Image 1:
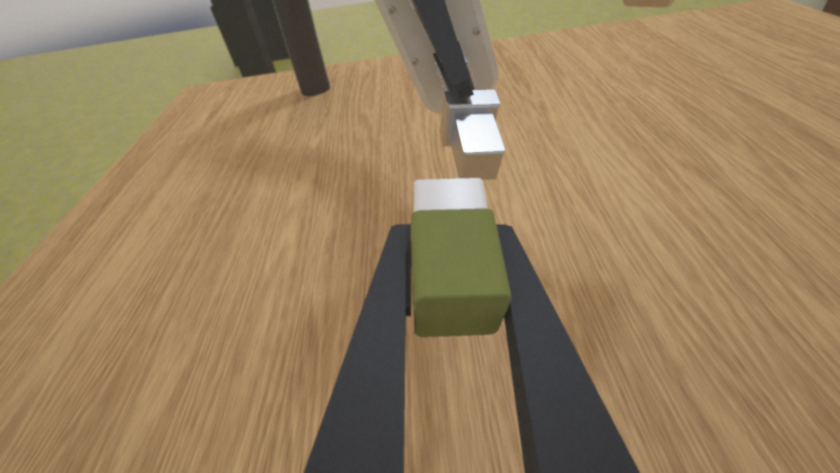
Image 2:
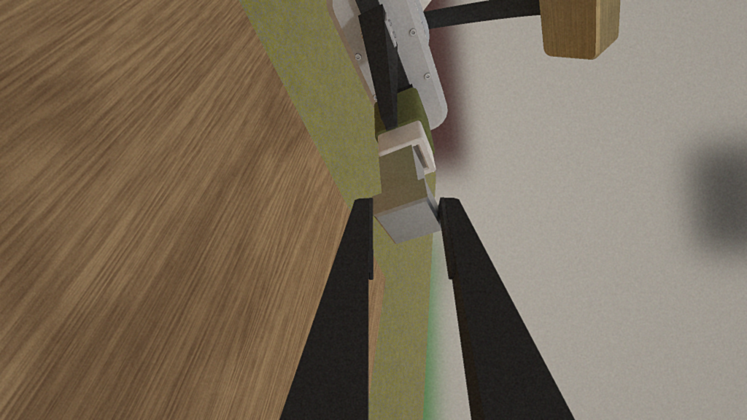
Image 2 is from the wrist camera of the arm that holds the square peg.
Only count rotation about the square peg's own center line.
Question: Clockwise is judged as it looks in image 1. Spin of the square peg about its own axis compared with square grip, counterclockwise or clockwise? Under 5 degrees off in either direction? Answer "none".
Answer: clockwise

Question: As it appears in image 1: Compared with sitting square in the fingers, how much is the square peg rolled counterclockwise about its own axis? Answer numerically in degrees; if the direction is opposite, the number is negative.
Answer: -24.9
